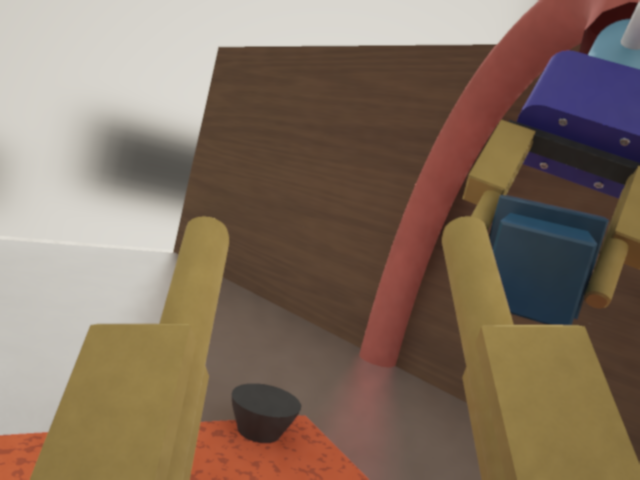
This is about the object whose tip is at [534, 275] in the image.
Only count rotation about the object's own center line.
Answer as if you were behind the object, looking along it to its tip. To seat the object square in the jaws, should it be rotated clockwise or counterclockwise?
counterclockwise
